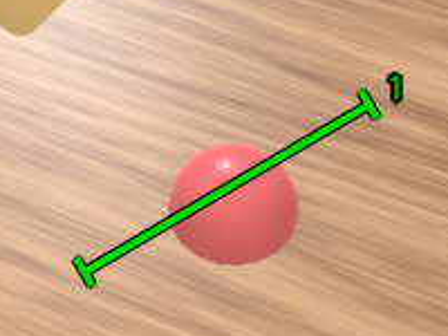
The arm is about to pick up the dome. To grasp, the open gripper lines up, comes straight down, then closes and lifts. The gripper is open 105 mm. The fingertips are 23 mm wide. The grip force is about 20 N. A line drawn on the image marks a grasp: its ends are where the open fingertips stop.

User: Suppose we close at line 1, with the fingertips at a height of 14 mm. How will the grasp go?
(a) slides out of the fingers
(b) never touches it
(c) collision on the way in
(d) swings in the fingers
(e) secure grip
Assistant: a
